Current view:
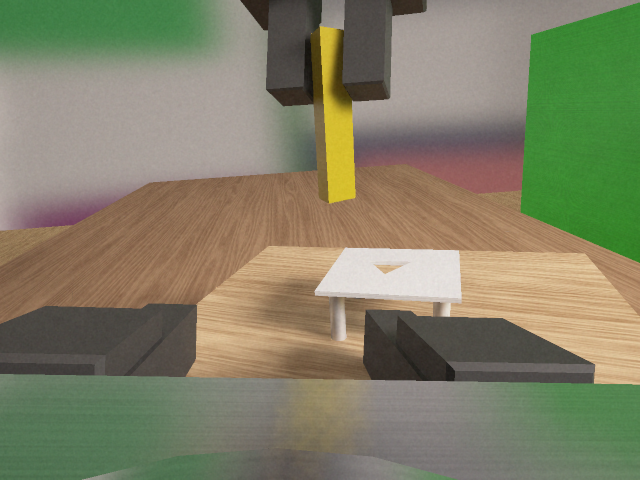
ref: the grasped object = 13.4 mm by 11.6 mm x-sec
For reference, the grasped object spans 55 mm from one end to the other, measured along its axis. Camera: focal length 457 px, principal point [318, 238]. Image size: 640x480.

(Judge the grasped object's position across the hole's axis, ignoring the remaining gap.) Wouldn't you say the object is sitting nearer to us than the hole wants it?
No

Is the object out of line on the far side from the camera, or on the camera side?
On the far side from the camera, 4 mm.

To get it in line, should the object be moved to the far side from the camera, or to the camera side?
To the camera side, 4 mm.

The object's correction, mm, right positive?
18 mm

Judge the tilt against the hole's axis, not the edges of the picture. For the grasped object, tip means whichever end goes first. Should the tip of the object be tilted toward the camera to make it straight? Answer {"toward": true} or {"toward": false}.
{"toward": false}

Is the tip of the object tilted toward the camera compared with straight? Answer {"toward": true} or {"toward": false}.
{"toward": true}
